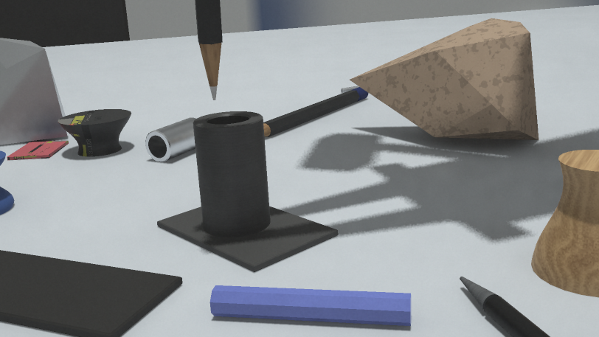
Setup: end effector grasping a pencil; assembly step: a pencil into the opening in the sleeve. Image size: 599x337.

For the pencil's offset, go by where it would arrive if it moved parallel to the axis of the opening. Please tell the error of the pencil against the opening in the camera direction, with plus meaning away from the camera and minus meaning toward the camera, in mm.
-3.6 mm
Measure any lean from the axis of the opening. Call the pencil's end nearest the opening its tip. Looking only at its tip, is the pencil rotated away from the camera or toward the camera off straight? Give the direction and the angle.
Away from the camera, 5°
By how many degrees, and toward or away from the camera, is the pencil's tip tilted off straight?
5 degrees, away from the camera.
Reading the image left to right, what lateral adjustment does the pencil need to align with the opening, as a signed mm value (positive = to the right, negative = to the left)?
+4.4 mm
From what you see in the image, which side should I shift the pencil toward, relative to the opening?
The right
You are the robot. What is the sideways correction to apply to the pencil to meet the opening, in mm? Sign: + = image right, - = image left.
+4.4 mm
